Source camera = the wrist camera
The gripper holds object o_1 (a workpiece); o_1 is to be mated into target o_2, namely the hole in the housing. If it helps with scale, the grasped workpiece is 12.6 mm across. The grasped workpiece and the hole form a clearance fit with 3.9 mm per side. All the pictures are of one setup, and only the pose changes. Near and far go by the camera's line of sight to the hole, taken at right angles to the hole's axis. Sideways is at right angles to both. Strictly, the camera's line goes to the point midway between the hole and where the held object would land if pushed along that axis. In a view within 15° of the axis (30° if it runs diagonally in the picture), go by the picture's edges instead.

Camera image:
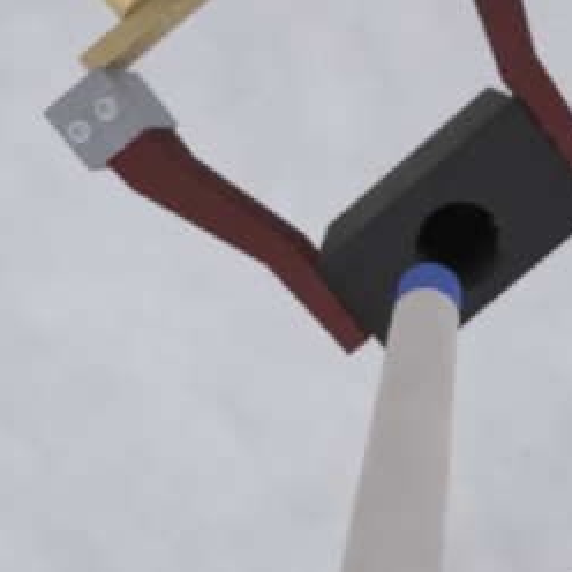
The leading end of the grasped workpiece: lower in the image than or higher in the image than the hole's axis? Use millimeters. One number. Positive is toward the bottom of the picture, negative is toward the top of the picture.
3.7

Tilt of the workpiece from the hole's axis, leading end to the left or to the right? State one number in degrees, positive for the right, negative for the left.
5

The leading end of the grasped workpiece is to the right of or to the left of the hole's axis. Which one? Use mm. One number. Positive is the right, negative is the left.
-8.2

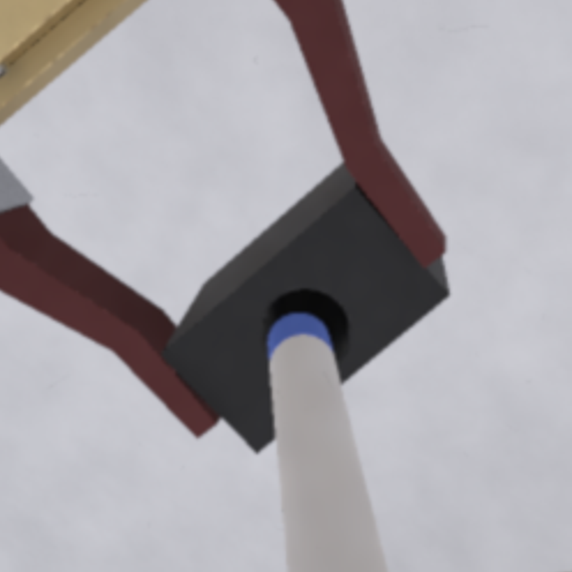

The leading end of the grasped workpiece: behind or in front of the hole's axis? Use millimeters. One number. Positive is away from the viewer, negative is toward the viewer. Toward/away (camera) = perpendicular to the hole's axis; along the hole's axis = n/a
-5.9

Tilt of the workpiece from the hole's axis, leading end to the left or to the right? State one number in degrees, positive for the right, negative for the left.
-7

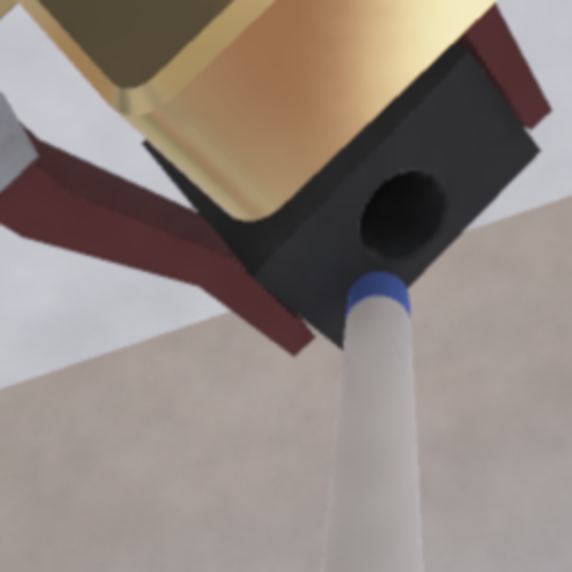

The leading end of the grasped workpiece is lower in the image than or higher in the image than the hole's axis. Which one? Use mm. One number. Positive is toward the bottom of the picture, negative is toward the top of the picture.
15.7

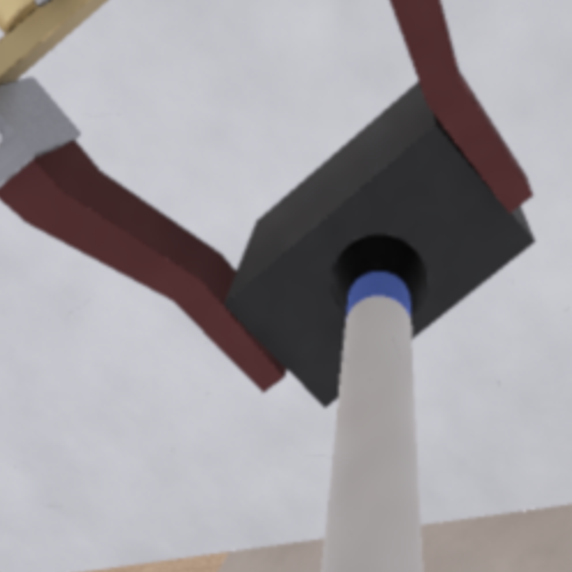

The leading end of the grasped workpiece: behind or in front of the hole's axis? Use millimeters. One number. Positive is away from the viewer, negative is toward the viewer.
0.0

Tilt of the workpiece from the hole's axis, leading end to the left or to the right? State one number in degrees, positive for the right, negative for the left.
0

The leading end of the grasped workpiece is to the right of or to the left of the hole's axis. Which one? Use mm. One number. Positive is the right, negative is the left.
0.0

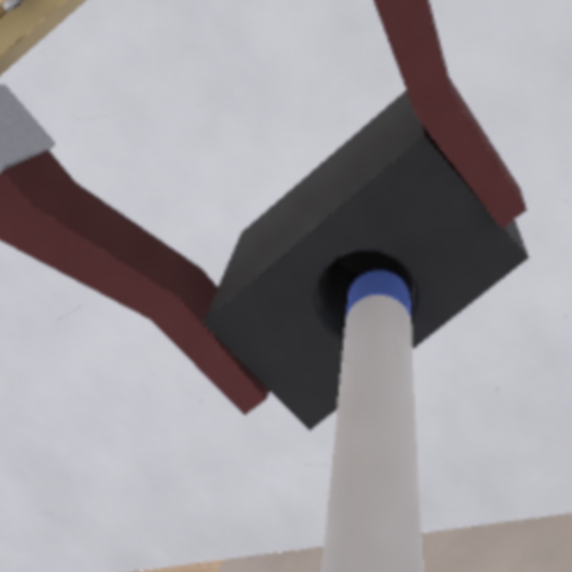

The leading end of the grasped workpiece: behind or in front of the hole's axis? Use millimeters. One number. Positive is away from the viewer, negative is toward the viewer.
-0.2

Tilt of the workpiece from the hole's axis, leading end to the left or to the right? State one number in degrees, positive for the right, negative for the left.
0

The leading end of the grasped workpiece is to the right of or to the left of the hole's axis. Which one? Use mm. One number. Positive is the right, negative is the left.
2.7
